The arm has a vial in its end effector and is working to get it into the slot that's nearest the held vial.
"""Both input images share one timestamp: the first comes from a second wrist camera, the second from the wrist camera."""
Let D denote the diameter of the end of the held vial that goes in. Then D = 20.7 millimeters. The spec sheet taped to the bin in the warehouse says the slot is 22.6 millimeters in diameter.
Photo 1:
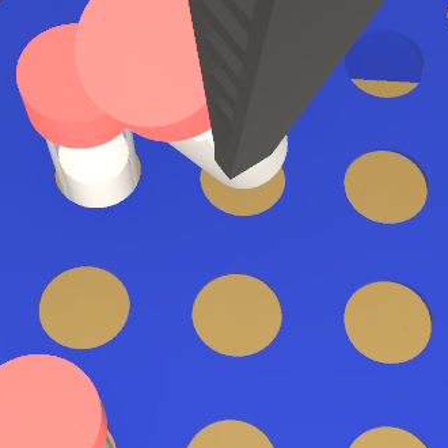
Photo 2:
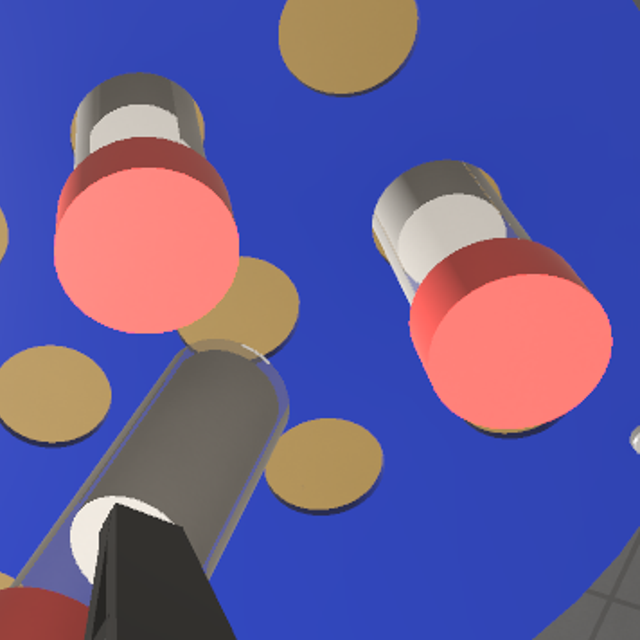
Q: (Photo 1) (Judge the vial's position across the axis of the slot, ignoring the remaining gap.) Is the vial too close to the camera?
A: Yes.
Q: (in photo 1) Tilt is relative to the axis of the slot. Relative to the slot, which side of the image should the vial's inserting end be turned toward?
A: Left
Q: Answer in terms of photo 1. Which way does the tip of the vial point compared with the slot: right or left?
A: Right
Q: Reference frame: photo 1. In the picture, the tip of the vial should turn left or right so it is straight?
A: left
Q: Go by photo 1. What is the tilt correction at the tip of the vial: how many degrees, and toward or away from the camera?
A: 20° toward the camera
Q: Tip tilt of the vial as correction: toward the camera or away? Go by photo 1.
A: As correction, the tip should be tilted 20° toward the camera.
